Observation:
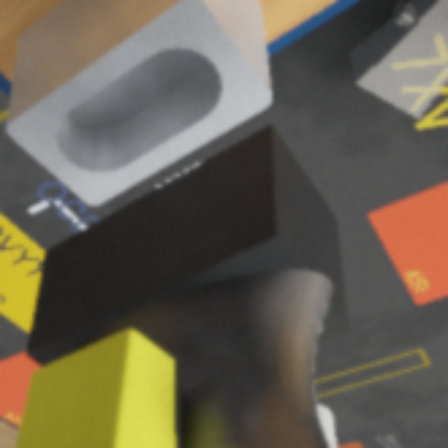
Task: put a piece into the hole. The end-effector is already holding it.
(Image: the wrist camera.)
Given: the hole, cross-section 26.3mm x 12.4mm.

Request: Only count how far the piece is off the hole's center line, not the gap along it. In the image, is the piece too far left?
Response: No
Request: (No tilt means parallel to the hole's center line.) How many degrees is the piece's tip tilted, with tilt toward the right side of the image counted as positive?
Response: 3°
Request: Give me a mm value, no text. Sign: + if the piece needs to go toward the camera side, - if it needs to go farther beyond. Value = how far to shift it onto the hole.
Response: 4
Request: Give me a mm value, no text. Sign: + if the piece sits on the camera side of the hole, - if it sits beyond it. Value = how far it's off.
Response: -4
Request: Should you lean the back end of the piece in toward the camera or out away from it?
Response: away
